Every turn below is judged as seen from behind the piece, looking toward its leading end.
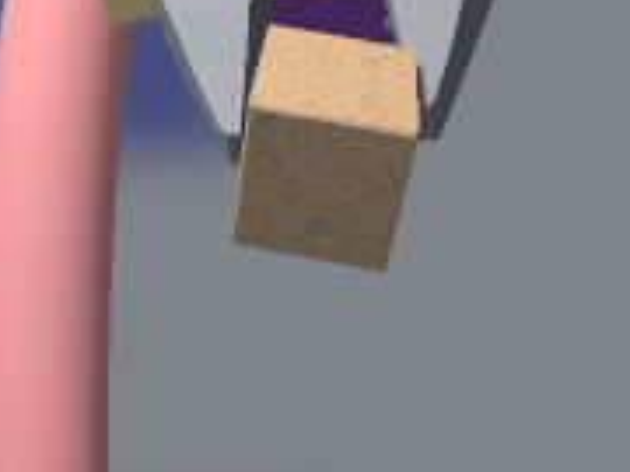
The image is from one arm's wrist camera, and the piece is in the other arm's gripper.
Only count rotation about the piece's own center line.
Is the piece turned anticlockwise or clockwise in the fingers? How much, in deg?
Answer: Anticlockwise, 18 degrees
